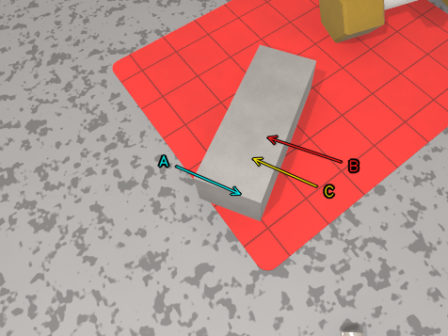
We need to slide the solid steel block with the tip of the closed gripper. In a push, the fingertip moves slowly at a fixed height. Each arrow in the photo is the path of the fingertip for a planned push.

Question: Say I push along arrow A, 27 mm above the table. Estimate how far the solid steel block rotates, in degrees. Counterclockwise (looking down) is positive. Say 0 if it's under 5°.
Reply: 35
